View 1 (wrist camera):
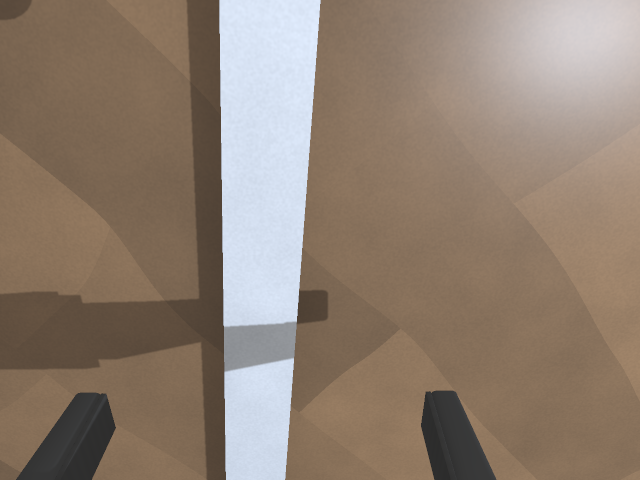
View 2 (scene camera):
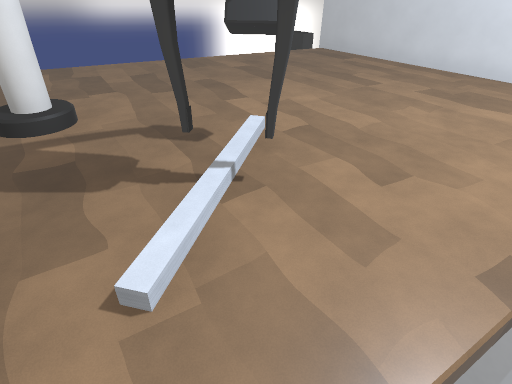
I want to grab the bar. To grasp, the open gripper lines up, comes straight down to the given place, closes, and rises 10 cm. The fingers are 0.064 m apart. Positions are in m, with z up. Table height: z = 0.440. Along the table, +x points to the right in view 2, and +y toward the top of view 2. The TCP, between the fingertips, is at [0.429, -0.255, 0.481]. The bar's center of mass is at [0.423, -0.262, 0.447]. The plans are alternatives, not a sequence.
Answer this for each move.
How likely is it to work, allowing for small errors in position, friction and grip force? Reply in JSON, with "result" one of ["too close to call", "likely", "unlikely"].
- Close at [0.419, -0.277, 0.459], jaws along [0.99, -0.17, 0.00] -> {"result": "unlikely"}
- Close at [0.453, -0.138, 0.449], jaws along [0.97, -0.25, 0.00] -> {"result": "likely"}
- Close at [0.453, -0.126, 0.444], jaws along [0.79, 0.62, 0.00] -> {"result": "unlikely"}
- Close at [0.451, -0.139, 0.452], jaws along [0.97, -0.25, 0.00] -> {"result": "too close to call"}
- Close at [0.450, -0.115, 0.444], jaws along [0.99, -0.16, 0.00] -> {"result": "unlikely"}
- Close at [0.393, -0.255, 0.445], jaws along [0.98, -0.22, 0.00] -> {"result": "unlikely"}
